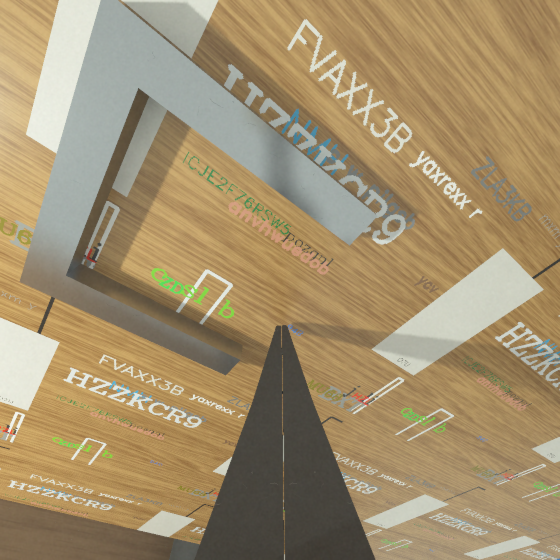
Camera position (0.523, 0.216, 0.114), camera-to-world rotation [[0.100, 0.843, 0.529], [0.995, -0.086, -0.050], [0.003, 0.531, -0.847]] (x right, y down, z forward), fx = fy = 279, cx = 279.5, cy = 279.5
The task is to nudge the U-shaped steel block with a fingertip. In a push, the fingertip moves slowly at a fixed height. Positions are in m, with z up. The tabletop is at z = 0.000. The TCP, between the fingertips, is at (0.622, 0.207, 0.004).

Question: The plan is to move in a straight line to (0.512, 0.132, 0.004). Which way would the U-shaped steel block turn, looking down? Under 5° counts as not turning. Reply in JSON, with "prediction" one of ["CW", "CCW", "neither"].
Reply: {"prediction": "neither"}
